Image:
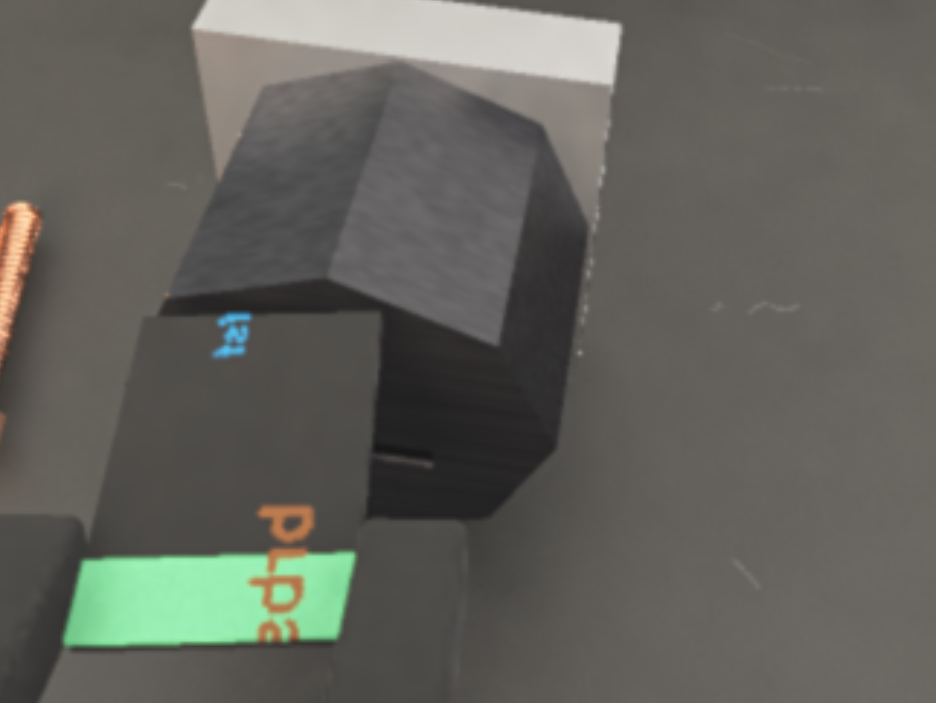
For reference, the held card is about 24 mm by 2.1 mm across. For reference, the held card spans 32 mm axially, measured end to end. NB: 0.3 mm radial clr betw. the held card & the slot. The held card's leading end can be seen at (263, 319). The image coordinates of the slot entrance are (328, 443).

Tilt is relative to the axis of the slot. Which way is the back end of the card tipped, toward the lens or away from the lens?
Away from the lens

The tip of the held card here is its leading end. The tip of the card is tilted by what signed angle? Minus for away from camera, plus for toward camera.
+2°

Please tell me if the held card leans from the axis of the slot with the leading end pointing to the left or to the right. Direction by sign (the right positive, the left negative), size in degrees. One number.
-10

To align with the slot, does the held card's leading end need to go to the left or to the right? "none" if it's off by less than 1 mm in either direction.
right

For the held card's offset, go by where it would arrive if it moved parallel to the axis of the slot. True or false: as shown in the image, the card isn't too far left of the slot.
False

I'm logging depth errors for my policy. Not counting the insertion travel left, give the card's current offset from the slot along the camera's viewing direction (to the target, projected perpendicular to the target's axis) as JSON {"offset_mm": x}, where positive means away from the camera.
{"offset_mm": -26}

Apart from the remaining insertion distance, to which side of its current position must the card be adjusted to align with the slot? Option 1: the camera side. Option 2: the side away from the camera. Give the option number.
2

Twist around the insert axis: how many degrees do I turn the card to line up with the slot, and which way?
4°, clockwise

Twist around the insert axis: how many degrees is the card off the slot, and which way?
4°, counterclockwise
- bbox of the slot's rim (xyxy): [225, 421, 430, 464]
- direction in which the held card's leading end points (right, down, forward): [-0.03, -0.72, 0.69]
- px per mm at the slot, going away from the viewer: 4.4
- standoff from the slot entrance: 4 mm
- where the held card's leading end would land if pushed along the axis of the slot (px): (274, 290)
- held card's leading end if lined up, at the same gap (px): (320, 471)
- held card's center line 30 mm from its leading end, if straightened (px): (155, 605)
